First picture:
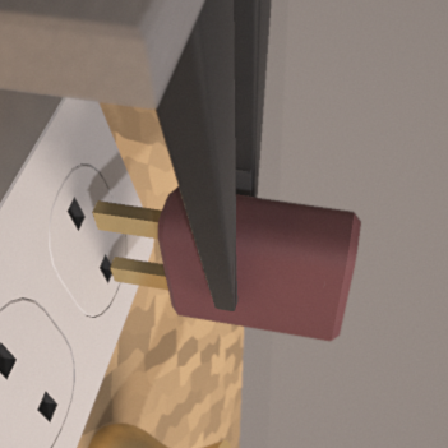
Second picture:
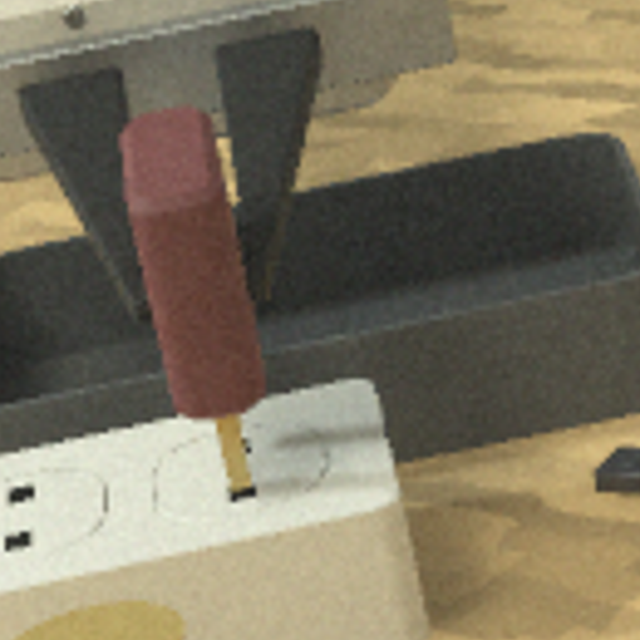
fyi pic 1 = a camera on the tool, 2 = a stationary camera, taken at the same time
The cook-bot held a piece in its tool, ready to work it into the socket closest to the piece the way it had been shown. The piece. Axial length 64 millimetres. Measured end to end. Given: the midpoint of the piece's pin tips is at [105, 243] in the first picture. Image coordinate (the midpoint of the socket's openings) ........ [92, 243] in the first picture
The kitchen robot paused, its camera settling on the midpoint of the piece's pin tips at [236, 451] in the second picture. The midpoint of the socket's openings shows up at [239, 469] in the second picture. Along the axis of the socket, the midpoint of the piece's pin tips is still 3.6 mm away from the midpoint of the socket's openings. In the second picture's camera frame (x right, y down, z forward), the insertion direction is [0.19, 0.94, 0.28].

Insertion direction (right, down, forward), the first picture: [-0.97, -0.08, 0.24]
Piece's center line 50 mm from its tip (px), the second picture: [183, 217]
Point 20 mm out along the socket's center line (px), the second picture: [216, 371]
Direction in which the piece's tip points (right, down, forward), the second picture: [0.17, 0.89, 0.42]
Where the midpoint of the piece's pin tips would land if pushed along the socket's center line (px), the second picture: [240, 469]
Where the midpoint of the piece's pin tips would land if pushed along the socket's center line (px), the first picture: [92, 242]

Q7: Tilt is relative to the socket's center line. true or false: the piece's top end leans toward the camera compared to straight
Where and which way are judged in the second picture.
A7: true

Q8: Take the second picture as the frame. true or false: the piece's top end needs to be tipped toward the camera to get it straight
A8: false

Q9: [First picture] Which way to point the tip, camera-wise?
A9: Away from the camera.

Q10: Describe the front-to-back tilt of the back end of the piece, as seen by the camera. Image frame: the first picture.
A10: Leaning away from the camera
